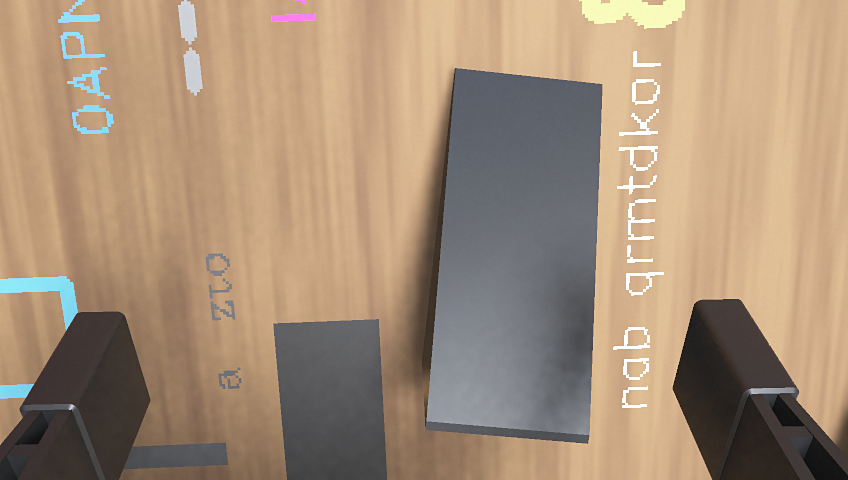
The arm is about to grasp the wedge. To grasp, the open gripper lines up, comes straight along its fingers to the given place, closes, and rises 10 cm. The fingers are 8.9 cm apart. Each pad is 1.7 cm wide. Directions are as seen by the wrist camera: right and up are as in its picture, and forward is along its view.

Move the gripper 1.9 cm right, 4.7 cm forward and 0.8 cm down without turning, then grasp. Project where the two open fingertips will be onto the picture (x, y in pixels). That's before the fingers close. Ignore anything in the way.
[302, 360] and [689, 352]

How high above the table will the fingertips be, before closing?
2.0 cm

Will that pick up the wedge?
Yes

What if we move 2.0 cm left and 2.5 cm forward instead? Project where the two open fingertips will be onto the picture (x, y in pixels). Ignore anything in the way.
[89, 337] and [538, 328]

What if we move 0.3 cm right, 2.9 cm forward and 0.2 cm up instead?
[211, 325] and [645, 316]

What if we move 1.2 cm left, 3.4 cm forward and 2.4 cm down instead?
[145, 446] and [567, 436]

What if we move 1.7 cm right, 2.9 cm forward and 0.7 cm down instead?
[281, 371] and [715, 361]

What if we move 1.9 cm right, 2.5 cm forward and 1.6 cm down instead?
[284, 419] and [729, 408]
